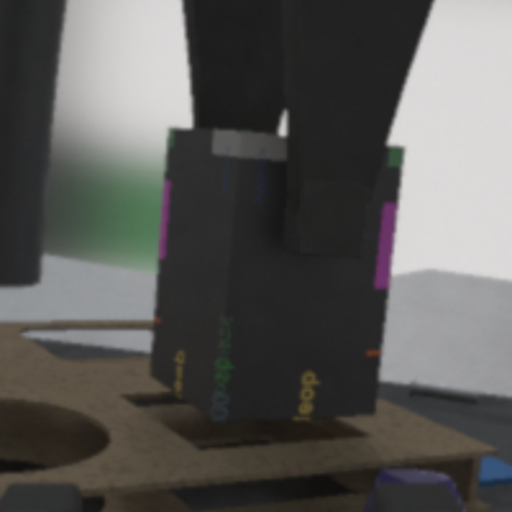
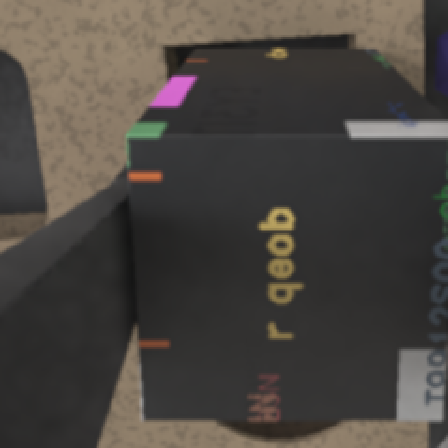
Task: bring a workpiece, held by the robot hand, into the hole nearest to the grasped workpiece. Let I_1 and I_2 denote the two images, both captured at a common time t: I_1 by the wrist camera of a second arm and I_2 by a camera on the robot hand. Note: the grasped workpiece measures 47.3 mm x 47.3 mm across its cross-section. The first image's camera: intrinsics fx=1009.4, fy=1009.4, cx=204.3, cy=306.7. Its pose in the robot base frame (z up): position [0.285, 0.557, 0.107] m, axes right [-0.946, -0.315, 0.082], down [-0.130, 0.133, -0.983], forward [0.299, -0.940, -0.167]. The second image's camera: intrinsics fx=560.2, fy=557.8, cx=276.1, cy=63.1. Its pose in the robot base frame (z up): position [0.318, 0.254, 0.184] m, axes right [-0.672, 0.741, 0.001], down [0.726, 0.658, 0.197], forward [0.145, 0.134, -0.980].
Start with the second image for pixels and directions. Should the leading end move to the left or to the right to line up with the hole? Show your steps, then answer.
Leading end at (285, 132), hole at (266, 131)
Gap along the axis ≈ 7.1 mm
Pushed straight in, it lands at (284, 124)
Its miss has a component of 18.8 px to the right
Scale that way ≈ 3.48 px/mm
Offset = 18.8 / 3.48 = 5.4 mm
So: left
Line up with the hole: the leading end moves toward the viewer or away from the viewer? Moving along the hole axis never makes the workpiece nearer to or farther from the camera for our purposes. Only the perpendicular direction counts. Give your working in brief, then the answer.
The second image: leading end at (285, 132), hole at (266, 131)
The first image: leading end at (257, 395), hole at (240, 414)
Let g be the gap along the axis, d the offset away from the second image's camera, and s the offset to the right in the second image
s ≈ 5.4 mm
In the second image it looks 0.1 mm out along the axis: 0.31 g + 0.95 d - 0.05 s = 0.1
In the first image it looks 5.8 mm out along the axis: 0.96 g - 0.12 d - 0.24 s = 5.8
Solving: g = 7.1 mm, d = -1.9 mm
So: away
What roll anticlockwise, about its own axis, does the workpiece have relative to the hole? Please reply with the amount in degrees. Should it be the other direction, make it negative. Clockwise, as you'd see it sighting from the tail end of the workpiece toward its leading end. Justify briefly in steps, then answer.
Across its leading end, its midline runs from (199, 132) to (371, 132)
Matched to the hole, that would run from (199, 137) to (371, 127)
So it's rolled about 4° clockwise
So: -4
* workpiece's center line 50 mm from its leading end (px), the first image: (274, 217)
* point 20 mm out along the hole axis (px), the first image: (247, 346)
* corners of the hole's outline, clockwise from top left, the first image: (117, 394), (272, 386), (373, 436), (200, 450)
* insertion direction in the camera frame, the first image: [-0.08, 0.98, 0.17]
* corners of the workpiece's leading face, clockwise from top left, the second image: (196, 48), (374, 48), (368, 212), (201, 212)
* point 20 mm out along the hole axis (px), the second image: (264, 156)
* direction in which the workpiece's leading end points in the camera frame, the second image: [0.00, -0.20, 0.98]
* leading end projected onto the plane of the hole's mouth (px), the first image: (255, 419)
